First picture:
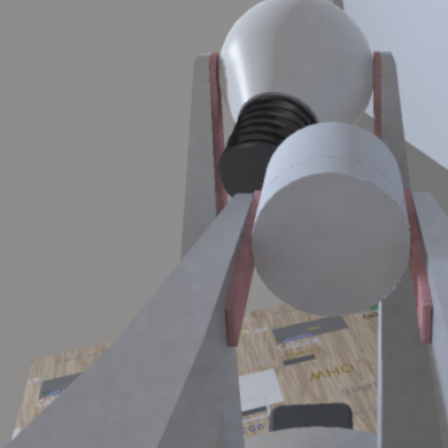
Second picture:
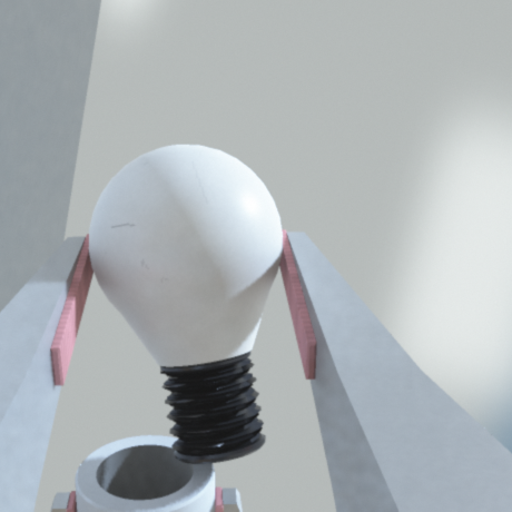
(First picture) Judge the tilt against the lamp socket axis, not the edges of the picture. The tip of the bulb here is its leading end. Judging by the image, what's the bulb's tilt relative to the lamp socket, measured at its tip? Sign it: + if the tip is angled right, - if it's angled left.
-5°
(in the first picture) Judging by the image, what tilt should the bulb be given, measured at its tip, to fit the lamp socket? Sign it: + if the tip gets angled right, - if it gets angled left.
5°
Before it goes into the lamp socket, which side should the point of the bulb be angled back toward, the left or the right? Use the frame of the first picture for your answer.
It should be angled back toward the right.
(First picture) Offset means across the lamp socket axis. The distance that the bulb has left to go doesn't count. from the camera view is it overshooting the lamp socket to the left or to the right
to the left
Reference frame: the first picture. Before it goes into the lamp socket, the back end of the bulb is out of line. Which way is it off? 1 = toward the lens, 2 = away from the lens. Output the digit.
1
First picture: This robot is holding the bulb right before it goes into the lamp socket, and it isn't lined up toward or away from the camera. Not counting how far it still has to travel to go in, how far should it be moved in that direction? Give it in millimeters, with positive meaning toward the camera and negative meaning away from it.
+2 mm
